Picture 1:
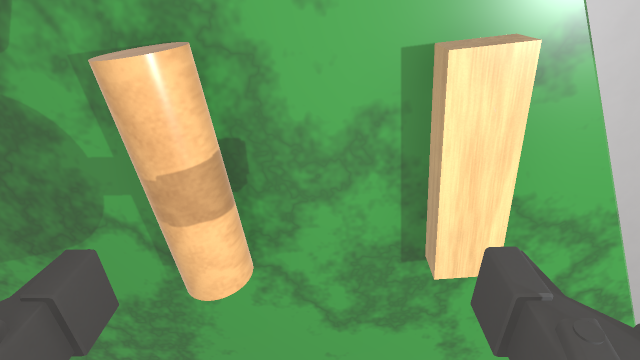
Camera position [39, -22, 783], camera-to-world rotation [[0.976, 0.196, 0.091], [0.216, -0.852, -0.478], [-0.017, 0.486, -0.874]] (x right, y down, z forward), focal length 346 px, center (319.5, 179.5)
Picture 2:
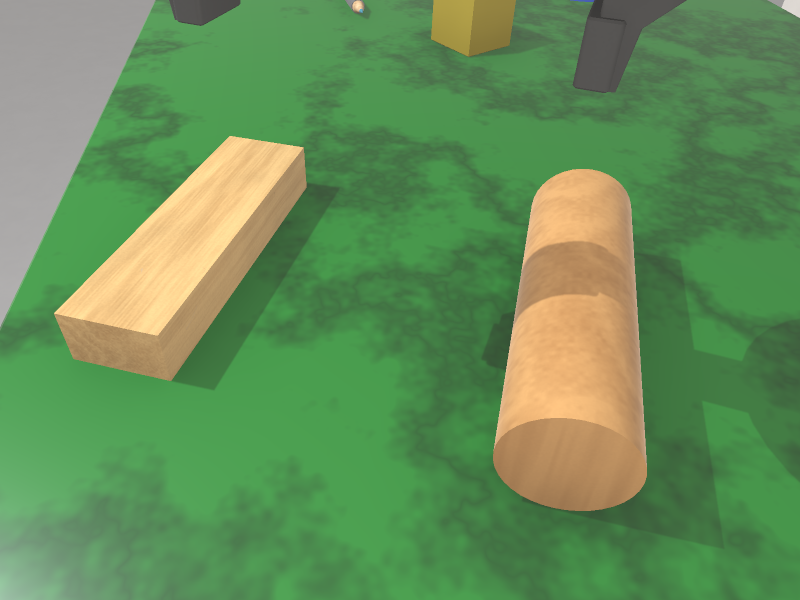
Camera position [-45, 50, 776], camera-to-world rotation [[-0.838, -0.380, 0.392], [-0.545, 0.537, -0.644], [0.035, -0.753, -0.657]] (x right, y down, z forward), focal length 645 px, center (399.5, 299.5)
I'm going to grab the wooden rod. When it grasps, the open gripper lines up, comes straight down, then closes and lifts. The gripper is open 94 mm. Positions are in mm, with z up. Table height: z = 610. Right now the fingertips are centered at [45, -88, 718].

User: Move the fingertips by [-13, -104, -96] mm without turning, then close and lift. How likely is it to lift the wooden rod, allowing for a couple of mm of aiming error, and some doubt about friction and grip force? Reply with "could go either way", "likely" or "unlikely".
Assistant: unlikely

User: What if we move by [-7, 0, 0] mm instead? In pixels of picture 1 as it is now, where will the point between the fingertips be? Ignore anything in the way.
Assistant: [261, 272]

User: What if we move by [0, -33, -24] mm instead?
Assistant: [280, 294]

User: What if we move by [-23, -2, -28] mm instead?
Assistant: [226, 207]

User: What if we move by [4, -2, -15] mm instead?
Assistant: [305, 248]

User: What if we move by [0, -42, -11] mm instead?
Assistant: [272, 341]

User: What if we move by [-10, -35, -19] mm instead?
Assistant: [248, 304]
